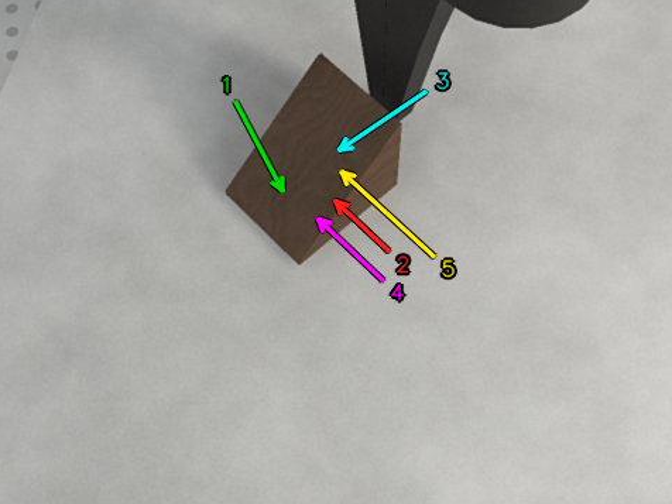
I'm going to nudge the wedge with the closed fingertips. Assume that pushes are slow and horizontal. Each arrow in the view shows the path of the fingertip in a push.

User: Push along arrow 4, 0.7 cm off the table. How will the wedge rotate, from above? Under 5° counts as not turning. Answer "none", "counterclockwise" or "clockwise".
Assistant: clockwise
